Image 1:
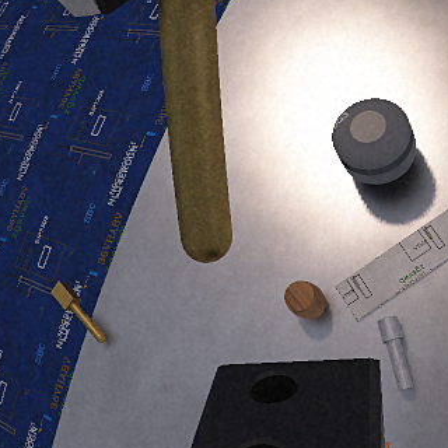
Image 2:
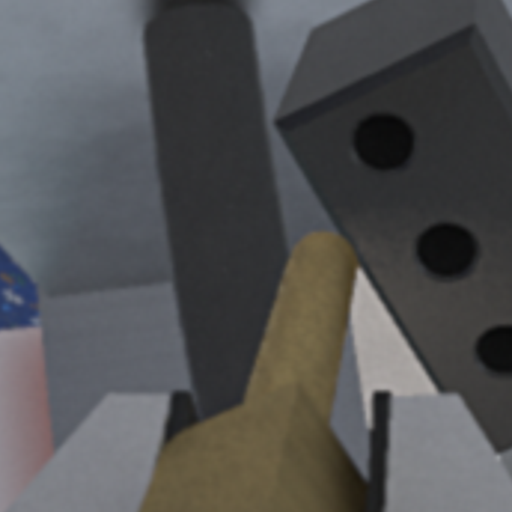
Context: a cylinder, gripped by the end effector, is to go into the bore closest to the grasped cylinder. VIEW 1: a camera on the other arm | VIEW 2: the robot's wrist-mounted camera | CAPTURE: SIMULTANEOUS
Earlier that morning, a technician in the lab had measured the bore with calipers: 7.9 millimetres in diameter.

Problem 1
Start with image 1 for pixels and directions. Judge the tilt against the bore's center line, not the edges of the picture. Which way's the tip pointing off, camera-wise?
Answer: Toward the camera.
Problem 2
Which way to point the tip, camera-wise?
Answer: Away from the camera.
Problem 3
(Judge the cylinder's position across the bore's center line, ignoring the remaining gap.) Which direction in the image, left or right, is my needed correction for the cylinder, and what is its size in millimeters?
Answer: Right, 6.0 mm
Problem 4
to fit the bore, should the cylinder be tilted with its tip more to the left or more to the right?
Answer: right
